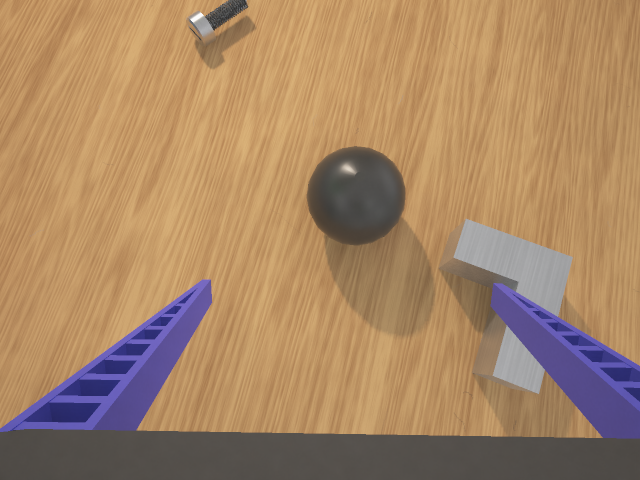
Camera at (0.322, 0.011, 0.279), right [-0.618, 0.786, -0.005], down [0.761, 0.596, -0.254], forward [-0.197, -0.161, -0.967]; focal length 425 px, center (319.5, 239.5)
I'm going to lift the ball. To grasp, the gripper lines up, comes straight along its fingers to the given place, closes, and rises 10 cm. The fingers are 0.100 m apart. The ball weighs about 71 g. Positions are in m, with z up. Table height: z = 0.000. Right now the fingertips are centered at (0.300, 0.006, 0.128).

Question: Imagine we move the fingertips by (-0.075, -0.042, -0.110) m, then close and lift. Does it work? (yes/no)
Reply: yes

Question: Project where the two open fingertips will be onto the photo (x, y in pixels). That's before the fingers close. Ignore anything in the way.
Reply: (282, 186) and (434, 187)
